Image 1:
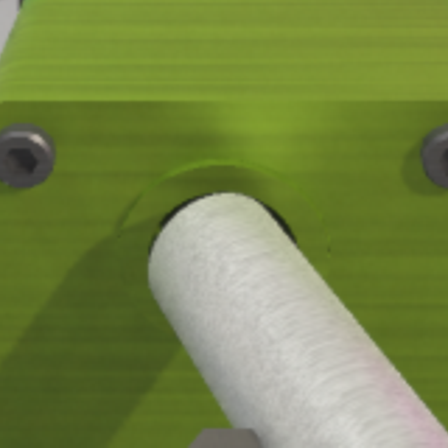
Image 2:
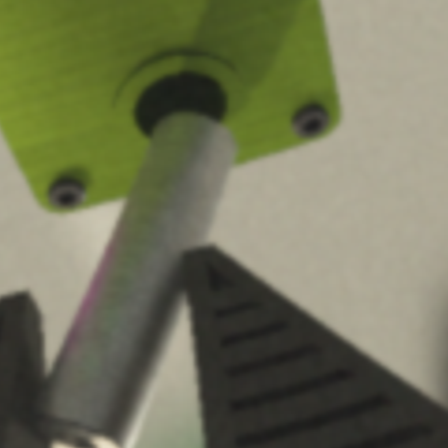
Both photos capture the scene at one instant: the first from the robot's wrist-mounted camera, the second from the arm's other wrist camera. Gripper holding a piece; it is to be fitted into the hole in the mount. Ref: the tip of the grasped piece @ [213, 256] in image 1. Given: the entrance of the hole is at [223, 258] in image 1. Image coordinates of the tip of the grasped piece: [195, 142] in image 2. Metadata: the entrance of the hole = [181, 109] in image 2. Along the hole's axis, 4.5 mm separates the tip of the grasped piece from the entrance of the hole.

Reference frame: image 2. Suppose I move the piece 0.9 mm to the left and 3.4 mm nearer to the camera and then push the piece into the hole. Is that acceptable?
No. Tilt the piece's tail end 25.2° to the right and 3.1° nearer to the camera, pivoting on its tip. Then make that move, and guide it straight in.
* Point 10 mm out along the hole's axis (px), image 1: [218, 326]
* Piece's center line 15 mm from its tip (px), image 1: [281, 352]
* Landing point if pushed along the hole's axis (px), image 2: [190, 123]
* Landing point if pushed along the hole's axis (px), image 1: [215, 228]
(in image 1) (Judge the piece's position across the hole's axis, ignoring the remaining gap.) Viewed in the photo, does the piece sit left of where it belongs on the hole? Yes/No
Yes
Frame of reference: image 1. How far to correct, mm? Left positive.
-1.0 mm
